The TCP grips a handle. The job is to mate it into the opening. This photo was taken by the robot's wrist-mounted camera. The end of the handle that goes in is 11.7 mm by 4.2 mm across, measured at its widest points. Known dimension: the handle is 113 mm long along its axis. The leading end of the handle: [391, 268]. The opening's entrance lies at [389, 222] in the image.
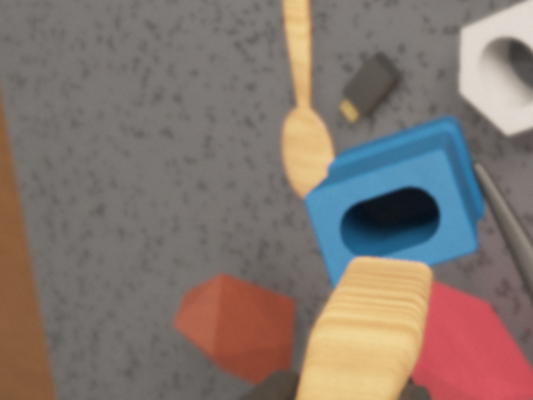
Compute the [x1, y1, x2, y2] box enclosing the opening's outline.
[340, 186, 440, 259]

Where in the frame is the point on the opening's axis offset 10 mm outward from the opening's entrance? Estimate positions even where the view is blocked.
[384, 233]

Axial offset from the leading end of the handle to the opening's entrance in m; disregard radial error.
Can't tell exactly when looking along the axis: roughly 0.0240 to 0.0420 m. A side view would help.

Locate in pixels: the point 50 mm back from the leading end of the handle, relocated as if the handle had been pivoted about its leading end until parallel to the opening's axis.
[349, 387]

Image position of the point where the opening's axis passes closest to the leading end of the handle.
[372, 260]

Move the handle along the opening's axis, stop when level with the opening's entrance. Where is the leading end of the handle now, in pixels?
[405, 229]

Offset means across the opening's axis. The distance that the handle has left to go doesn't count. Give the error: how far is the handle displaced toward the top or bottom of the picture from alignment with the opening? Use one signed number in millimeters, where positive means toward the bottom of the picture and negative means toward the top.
+1.1 mm

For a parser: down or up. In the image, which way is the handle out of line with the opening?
down

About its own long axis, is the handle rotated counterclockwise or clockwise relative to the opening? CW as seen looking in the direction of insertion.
clockwise

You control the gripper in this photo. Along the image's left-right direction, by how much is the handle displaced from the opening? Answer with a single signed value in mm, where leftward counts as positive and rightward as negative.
-2.7 mm

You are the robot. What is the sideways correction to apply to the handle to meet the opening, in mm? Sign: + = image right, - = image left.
-2.7 mm

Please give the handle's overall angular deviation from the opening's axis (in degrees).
0.0°
